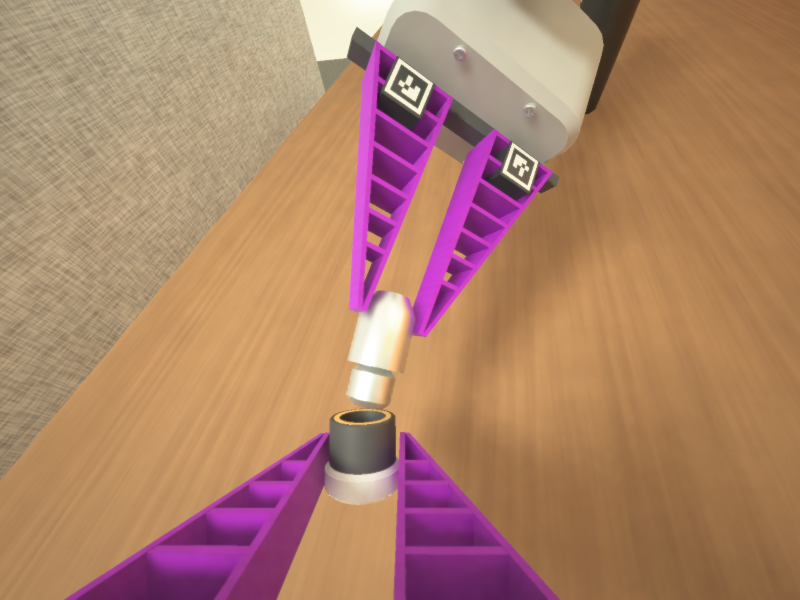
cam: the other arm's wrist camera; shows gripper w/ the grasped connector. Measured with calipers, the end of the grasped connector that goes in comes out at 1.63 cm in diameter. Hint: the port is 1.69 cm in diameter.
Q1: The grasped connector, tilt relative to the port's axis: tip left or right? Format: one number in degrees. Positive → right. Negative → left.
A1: -14
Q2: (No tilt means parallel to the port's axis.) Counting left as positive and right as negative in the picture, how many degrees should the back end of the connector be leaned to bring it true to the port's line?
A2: 14°
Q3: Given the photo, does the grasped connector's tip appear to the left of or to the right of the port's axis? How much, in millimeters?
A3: right, 1 mm
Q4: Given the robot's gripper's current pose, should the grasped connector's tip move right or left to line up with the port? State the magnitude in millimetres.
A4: left, 1 mm
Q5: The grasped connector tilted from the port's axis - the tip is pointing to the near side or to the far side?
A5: near side
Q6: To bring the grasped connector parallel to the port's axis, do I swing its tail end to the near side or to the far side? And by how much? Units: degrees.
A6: near side, 6 deg
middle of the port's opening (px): [362, 416]
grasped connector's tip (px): [366, 405]
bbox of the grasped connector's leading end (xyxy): [350, 401, 381, 410]
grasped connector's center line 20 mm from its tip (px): [379, 351]
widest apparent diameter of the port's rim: 47 px
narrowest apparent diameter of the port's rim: 12 px
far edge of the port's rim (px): [363, 410]
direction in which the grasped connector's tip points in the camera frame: [-0.22, 0.95, -0.22]
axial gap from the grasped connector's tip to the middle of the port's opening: 4 mm
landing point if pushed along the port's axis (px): [366, 417]
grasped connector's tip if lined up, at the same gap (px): [362, 405]
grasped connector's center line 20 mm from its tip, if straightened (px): [366, 349]
